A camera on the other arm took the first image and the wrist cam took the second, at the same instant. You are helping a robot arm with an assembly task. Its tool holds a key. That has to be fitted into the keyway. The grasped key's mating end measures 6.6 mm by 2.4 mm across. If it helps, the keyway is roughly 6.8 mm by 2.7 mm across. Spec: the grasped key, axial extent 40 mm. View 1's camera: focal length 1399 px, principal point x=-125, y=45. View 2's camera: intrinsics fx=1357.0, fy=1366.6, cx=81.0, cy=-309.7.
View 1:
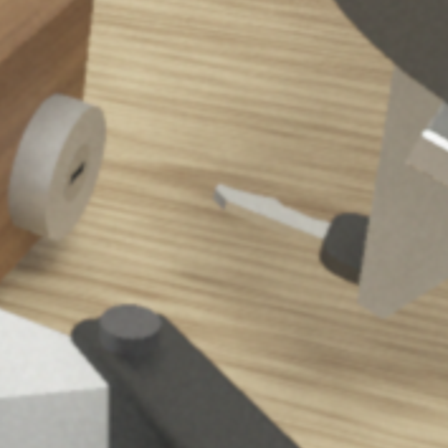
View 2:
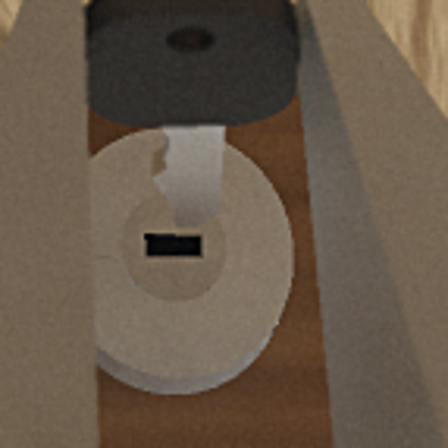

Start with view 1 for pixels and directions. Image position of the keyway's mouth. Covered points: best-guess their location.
x=77, y=173

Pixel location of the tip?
x=215, y=191

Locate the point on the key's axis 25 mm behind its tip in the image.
x=344, y=242

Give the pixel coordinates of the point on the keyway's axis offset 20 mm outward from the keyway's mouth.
x=170, y=203

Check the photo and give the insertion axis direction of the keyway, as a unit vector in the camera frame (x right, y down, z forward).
[-0.85, -0.26, 0.46]

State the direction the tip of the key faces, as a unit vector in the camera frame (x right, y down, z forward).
[-0.86, -0.34, 0.37]

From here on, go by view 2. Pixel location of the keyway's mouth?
x=173, y=245

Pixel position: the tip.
x=184, y=215

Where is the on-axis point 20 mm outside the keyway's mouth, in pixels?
x=184, y=188

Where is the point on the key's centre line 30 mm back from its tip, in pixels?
x=188, y=59

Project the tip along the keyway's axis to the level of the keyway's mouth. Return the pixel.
x=169, y=295

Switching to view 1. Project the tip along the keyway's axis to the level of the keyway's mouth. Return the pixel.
x=81, y=148

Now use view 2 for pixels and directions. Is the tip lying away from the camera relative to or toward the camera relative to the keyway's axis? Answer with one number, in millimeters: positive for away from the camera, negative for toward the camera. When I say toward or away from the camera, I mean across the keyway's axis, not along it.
-5.6

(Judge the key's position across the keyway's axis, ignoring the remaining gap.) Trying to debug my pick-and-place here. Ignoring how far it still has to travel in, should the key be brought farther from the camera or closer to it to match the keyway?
Farther

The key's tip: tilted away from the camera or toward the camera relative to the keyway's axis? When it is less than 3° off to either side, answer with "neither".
toward

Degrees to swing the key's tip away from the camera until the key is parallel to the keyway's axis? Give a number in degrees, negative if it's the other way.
6

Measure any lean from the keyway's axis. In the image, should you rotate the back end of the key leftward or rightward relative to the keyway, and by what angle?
Rightward, 4°

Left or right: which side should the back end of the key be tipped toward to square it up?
Right
